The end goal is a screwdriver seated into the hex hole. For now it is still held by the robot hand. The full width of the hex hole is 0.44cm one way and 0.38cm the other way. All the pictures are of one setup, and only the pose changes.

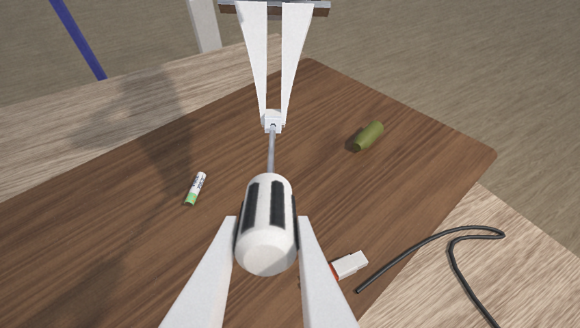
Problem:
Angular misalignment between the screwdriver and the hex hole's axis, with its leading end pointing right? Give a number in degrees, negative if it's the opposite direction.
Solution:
0
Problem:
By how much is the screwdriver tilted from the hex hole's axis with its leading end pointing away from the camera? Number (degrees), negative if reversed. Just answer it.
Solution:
0

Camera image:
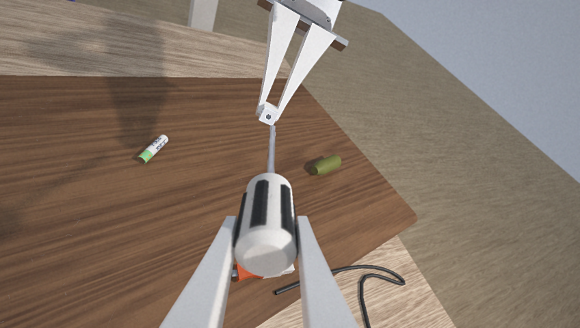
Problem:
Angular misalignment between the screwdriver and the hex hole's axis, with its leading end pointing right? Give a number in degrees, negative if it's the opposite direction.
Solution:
2
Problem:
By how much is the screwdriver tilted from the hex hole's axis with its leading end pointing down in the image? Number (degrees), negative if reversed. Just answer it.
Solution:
-3

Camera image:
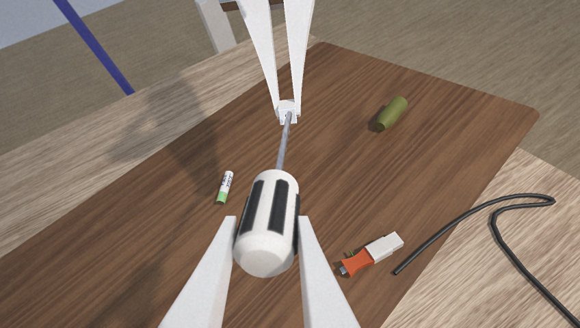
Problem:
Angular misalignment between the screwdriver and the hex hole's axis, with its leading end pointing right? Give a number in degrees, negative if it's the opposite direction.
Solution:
4
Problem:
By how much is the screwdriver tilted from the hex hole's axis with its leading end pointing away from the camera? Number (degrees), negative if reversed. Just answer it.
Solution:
-4

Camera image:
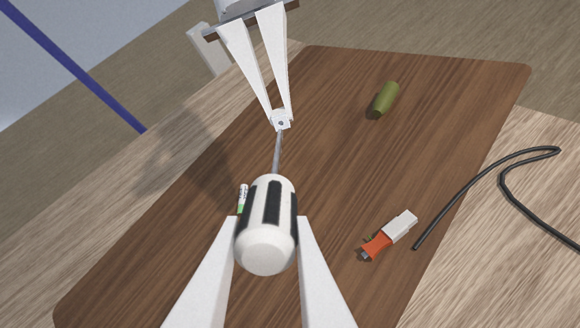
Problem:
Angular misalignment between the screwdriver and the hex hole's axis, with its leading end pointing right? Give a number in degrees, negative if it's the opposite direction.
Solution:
3
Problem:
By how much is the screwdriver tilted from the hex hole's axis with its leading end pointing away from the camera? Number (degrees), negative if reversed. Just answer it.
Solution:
2
